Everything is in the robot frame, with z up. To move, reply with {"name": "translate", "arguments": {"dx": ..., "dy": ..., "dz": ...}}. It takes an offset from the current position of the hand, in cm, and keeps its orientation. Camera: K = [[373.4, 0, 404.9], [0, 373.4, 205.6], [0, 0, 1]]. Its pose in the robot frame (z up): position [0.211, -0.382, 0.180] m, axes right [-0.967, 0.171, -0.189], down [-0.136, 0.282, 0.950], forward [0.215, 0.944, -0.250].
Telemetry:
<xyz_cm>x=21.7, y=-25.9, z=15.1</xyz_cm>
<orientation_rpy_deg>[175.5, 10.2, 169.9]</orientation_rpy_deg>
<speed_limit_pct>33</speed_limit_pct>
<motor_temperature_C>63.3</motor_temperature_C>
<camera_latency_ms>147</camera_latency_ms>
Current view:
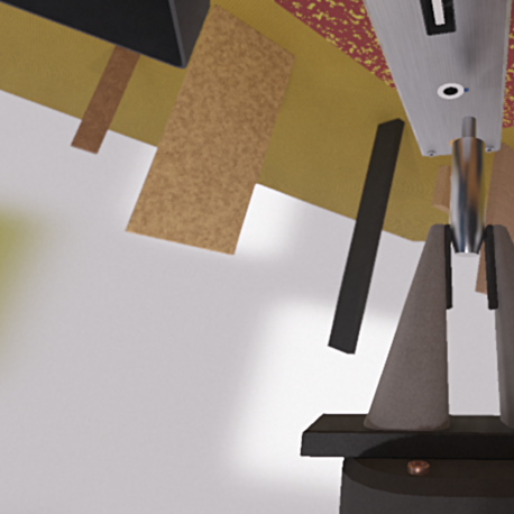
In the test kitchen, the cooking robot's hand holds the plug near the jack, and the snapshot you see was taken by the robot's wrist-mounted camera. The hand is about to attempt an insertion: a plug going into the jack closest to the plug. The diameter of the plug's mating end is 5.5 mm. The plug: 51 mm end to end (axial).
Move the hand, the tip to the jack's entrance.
{"name": "translate", "arguments": {"dx": 0.8, "dy": -0.3, "dz": -0.9}}
